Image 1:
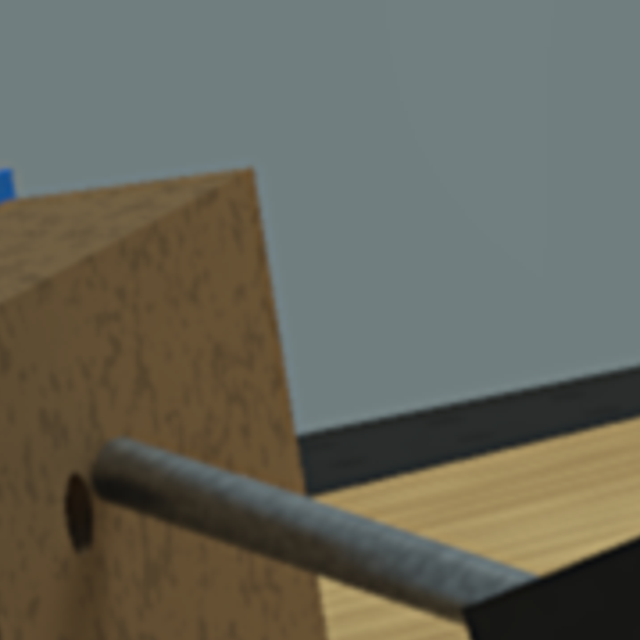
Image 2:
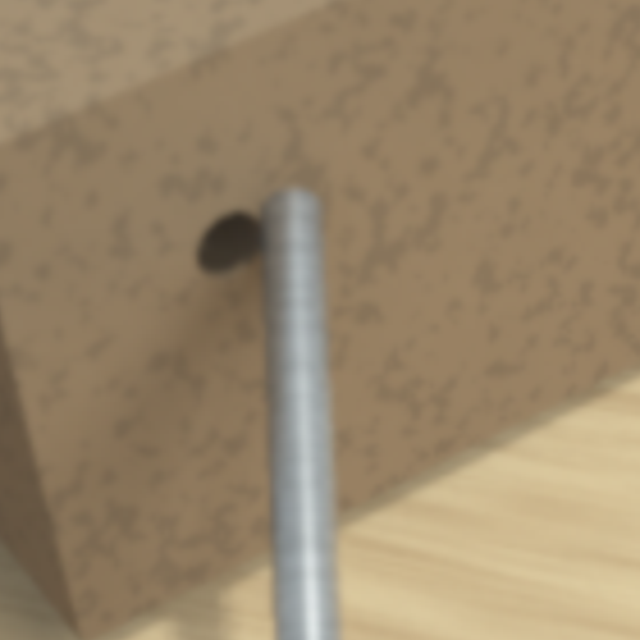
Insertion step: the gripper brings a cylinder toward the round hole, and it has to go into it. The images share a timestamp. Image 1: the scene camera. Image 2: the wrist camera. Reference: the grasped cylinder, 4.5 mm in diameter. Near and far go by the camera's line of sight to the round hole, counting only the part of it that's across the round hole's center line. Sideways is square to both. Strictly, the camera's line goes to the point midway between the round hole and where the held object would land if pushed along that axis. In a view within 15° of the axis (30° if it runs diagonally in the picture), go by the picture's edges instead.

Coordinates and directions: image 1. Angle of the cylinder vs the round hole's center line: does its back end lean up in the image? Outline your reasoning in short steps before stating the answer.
Tip at (113, 469)
30 mm back along its center line: (437, 579)
If it were straight, that would be at (545, 415)
The difference has a component of 147.4 px down in the image
At about 15.53 px/mm, that's 147.4 / 15.53 = 9.5 mm
Its back end leans asin(9.5 / 30) = 18° that way, so its tip points up in the image
Final answer: No

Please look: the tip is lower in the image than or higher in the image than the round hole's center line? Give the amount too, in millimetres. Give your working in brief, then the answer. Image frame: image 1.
Tip at (113, 469), round hole at (79, 515)
Gap along the axis ≈ 1.2 mm
Pushed straight in, it lands at (95, 471)
Its miss has a component of 41.6 px up in the image
Scale that way ≈ 15.07 px/mm
Offset = 41.6 / 15.07 = 2.8 mm
Final answer: Higher, 2.8 mm

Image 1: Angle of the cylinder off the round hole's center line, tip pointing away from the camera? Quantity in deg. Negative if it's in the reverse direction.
+29

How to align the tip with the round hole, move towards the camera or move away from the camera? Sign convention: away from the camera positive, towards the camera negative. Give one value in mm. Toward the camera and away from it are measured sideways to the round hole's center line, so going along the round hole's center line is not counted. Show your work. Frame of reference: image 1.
Image 1: tip at (113, 469), round hole at (79, 515)
Image 2: tip at (291, 206), round hole at (229, 245)
Let g be the gap along the axis, d the offset away from image 1's camera, and s the offset downward in image 1
s ≈ -2.8 mm
In image 1 it looks 2.6 mm out along the axis: 0.95 g + 0.32 d = 2.6
In image 2 it looks -5.1 mm across the axis (down is positive): -0.77 d + 0.64 s = -5.1
Solving: g = 1.3 mm, d = 4.3 mm
Final answer: -4.3
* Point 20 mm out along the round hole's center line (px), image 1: (370, 479)
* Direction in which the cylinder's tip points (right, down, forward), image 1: [-0.79, -0.17, 0.59]
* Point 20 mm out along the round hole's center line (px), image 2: (378, 388)
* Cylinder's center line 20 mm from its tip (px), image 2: (300, 433)
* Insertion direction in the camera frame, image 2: [-0.54, -0.62, 0.58]
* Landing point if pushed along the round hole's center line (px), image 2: (282, 198)

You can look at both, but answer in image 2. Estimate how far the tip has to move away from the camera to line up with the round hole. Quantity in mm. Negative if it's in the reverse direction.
-0.8

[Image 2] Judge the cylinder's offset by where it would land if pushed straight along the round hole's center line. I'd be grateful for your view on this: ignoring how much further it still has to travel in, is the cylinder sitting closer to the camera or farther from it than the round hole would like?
farther
